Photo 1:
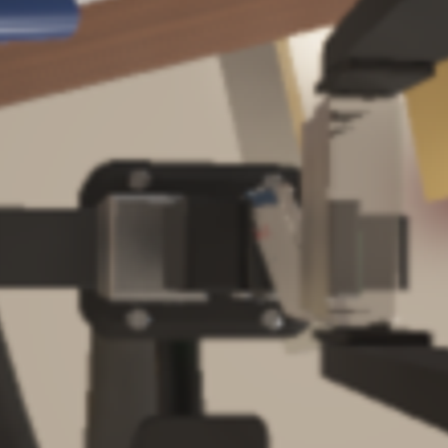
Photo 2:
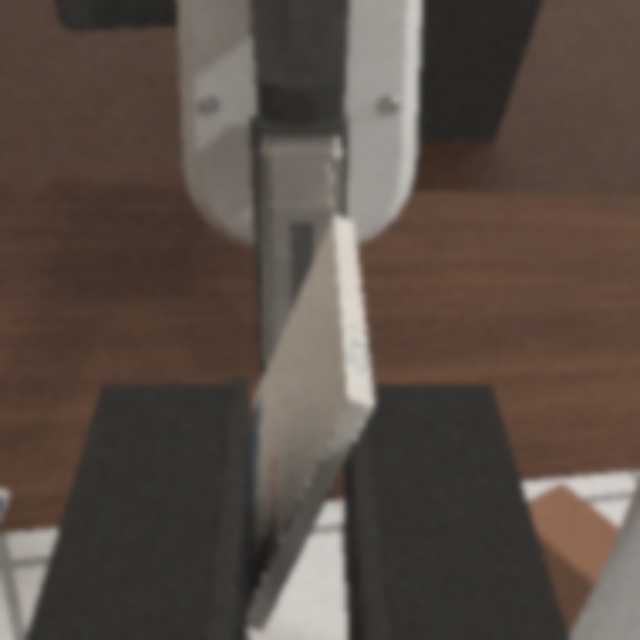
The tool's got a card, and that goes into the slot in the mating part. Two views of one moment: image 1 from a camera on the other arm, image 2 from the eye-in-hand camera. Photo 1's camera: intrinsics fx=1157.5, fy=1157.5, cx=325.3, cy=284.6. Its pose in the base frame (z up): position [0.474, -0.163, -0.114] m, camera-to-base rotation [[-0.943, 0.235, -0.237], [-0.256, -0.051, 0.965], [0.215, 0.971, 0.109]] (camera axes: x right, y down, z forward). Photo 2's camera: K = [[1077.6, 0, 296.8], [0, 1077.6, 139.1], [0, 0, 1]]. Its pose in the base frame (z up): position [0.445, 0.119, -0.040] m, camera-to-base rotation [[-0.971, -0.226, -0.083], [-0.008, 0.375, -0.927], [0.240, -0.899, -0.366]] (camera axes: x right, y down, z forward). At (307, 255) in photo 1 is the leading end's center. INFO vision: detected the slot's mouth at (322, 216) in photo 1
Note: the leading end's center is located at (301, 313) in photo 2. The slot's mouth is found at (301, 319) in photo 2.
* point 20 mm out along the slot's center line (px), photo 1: (293, 221)
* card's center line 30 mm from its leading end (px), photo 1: (270, 253)
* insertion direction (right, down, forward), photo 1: [0.25, 0.02, -0.97]
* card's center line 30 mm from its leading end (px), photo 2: (303, 504)
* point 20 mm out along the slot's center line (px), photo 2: (302, 420)
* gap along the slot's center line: 9 mm
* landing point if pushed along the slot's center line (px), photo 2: (301, 273)
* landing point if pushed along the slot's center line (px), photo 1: (321, 255)
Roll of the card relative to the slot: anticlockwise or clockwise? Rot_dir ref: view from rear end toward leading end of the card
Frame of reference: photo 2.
clockwise
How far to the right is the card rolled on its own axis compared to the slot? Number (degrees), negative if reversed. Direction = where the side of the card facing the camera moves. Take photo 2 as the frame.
+21
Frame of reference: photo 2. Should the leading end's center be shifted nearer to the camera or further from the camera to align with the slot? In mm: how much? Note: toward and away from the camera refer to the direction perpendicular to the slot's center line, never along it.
further, 6 mm
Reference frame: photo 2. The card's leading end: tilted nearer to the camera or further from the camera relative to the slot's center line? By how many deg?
nearer, 1 degree
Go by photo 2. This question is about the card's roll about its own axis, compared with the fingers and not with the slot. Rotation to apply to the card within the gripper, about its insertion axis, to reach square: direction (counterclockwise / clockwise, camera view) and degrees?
counterclockwise, 21°
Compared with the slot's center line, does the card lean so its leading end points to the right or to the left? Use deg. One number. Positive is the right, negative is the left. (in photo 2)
0
